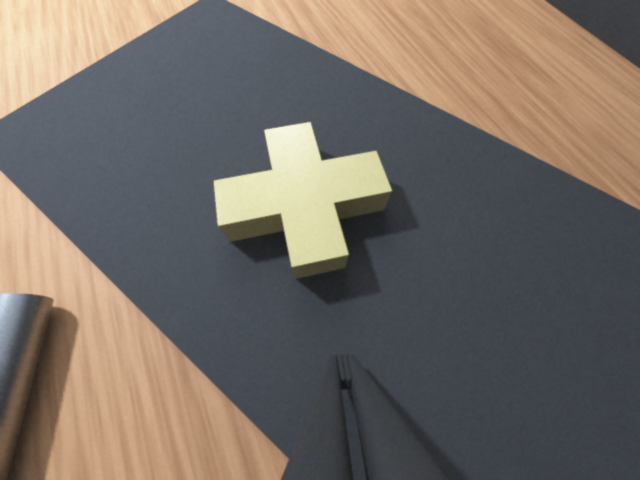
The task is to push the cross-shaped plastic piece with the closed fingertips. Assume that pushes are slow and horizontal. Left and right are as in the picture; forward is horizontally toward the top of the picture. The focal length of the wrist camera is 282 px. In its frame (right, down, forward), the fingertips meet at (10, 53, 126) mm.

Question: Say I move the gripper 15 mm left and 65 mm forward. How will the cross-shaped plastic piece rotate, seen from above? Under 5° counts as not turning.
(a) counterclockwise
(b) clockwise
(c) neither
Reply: c

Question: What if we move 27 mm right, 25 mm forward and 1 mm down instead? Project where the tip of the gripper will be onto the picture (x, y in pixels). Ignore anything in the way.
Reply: (395, 303)

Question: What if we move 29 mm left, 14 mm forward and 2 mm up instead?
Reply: (278, 324)

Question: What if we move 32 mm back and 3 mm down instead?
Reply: (343, 444)

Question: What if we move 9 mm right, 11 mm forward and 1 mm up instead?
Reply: (361, 333)
